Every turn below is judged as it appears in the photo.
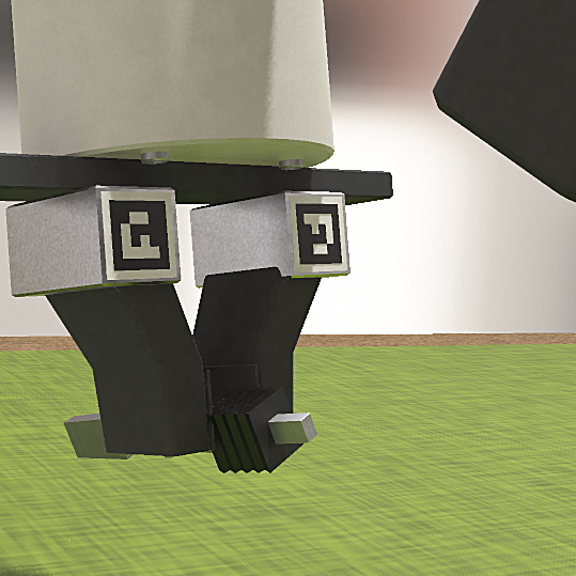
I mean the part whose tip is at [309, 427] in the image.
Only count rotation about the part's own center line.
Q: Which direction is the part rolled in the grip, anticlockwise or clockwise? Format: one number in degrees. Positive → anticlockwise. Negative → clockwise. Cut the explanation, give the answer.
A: 21.0
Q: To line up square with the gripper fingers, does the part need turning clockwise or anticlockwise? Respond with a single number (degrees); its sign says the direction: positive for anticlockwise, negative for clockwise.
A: -21.0
